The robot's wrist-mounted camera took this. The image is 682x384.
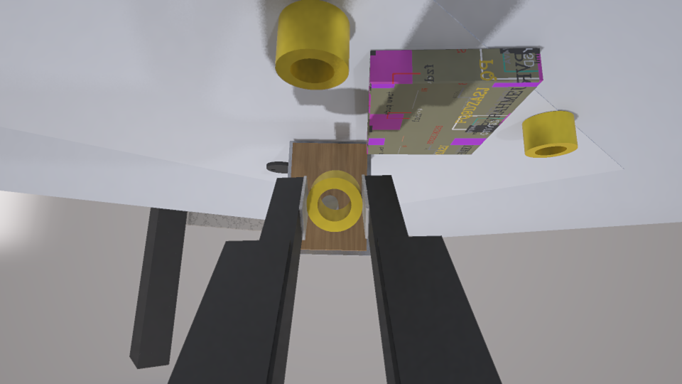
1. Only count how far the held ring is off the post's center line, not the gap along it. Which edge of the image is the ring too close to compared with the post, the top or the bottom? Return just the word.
top

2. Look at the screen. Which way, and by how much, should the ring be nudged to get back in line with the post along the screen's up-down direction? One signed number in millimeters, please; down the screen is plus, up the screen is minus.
+1 mm

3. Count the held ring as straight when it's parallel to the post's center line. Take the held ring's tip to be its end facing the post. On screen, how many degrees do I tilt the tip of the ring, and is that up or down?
27°, down

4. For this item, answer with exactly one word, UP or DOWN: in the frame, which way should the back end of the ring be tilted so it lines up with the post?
UP

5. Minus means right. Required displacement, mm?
4 mm

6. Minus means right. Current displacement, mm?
-4 mm

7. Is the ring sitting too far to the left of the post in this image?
No
